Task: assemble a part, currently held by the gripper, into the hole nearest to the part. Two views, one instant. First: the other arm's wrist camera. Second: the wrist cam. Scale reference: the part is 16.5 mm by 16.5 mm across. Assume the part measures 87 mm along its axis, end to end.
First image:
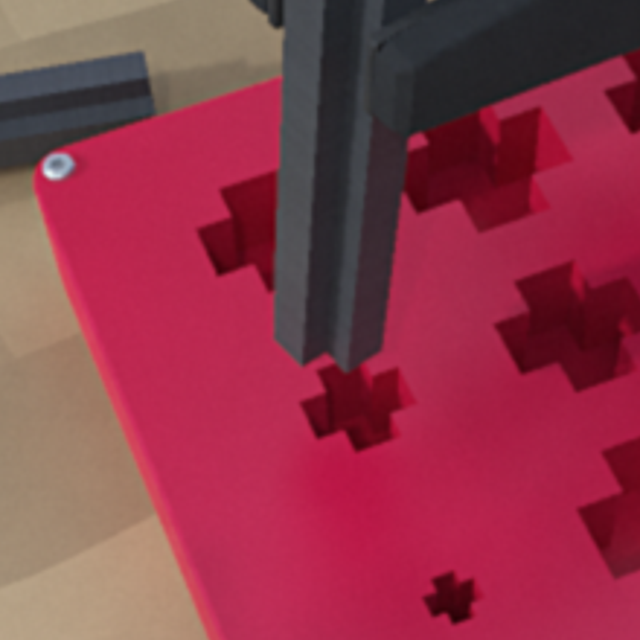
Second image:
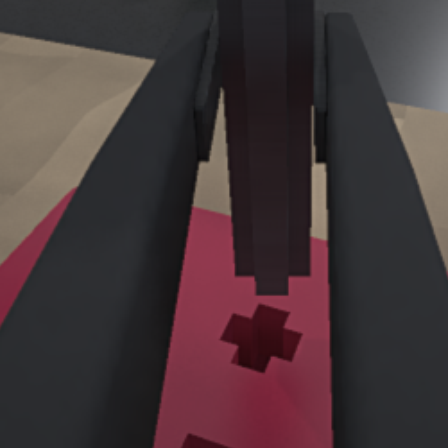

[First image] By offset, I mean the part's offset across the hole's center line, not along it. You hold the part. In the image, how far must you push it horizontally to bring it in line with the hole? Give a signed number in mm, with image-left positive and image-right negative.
-3.7 mm
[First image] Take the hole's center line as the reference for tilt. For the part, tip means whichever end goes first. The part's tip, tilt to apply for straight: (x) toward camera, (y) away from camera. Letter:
y
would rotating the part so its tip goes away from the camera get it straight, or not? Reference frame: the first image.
yes
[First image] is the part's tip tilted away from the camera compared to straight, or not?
no
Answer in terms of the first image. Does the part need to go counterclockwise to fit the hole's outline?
No
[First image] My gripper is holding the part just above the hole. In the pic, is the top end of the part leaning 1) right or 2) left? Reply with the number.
1
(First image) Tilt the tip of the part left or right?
Right
